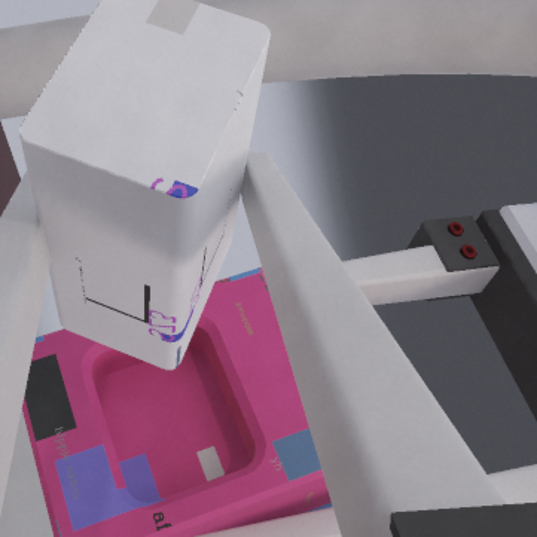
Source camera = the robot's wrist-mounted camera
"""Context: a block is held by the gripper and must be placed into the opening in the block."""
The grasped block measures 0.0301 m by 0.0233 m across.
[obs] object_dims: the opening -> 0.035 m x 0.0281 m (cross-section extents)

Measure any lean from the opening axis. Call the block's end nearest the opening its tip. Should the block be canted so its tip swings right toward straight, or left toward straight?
Right
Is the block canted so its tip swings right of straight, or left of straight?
Left
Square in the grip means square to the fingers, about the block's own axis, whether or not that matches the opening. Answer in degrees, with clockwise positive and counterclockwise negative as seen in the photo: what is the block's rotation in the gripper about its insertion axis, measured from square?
+25°
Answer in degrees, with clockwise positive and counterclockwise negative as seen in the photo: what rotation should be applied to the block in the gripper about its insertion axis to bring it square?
-25°
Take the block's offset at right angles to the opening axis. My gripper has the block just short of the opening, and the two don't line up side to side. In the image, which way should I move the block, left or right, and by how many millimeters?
Right, 3 mm
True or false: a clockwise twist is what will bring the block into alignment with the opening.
False
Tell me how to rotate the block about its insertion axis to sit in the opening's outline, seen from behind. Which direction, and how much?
Counterclockwise, 42 degrees
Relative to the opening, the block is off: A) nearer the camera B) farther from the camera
B
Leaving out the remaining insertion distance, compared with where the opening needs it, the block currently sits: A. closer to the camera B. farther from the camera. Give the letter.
B
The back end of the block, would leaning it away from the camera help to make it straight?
Yes
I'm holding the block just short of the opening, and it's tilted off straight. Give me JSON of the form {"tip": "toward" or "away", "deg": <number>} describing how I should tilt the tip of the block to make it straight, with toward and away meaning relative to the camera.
{"tip": "toward", "deg": 6}
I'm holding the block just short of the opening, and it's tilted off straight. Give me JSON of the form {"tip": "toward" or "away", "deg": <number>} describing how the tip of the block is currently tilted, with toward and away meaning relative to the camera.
{"tip": "away", "deg": 6}
